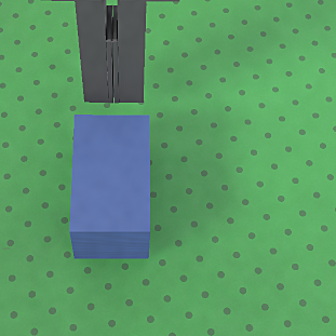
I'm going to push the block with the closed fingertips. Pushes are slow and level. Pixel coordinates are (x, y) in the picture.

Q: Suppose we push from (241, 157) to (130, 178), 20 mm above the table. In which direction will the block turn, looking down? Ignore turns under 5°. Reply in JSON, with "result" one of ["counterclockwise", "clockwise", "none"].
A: {"result": "none"}
